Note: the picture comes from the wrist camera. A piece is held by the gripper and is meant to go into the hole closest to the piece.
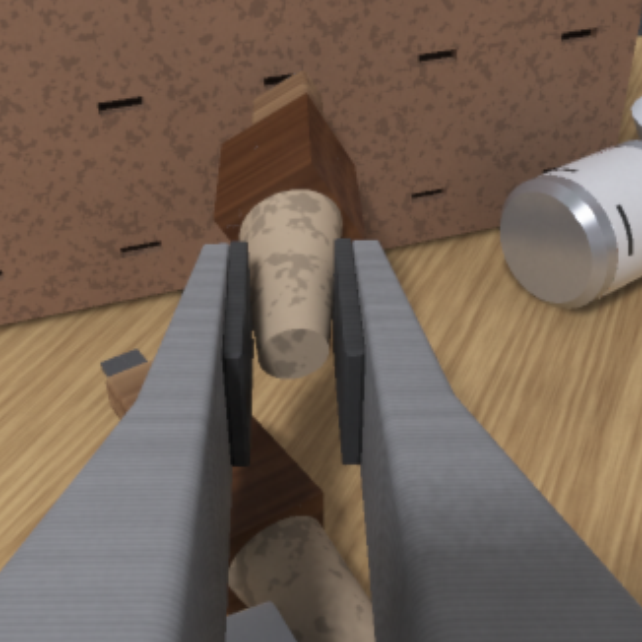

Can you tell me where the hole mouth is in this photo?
(285, 80)
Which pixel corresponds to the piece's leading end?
(287, 82)
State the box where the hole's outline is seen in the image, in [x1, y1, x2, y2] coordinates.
[264, 71, 306, 89]
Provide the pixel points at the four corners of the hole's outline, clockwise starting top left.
(264, 77), (306, 71), (306, 83), (264, 89)
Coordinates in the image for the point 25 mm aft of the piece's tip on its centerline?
(288, 138)
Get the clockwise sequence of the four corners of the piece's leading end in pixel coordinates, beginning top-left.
(268, 89), (301, 69), (305, 75), (272, 95)
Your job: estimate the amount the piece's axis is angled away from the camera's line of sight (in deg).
22.6
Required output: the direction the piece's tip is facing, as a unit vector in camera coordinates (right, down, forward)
[0.02, -0.59, 0.81]
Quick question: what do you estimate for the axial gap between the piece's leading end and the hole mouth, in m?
0.0012
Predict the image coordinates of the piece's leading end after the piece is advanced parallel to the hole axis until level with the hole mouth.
(285, 80)
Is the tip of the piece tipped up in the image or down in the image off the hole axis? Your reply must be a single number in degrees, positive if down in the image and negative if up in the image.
-3.1
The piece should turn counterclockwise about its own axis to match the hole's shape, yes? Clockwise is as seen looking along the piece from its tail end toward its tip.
No
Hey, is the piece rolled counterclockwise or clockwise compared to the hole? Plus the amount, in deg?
30.9° counterclockwise
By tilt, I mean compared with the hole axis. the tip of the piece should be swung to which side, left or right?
left
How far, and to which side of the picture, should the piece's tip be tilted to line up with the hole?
17.0° to the left
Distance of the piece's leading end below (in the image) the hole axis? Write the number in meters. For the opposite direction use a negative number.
-0.0001
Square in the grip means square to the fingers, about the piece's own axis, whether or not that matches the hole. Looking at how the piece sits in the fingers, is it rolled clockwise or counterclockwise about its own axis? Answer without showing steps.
Counterclockwise
